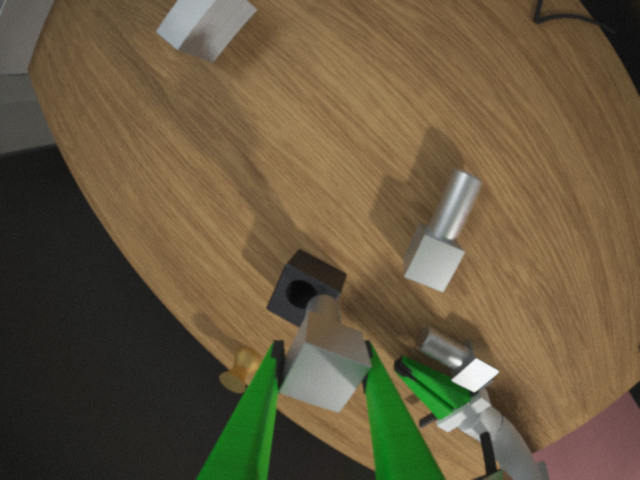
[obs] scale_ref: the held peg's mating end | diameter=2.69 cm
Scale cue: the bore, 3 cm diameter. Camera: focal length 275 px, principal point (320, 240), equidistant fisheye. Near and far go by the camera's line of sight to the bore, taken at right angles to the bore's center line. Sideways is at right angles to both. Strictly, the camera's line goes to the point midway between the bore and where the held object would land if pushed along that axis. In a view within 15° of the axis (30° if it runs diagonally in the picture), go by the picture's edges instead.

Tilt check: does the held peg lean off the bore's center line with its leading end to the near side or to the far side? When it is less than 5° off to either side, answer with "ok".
Far side
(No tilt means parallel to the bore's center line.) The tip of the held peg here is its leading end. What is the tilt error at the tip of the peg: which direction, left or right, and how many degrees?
Left, 8°
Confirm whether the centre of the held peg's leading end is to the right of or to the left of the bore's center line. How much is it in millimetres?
Right, 21.8 mm
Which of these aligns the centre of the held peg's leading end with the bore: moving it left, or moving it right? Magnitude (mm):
Left, 21.8 mm
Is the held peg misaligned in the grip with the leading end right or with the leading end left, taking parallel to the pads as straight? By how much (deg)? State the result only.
0°
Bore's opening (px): (301, 294)
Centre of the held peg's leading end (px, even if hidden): (322, 309)
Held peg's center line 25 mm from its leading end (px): (323, 322)
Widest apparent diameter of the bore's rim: 34 px
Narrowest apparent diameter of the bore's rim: 27 px
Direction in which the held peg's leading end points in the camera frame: [0.01, -0.16, 0.99]
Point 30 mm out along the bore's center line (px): (290, 313)
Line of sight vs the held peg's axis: 24°
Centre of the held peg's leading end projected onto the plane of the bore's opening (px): (326, 300)
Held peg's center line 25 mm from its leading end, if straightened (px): (315, 327)
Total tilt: 17°
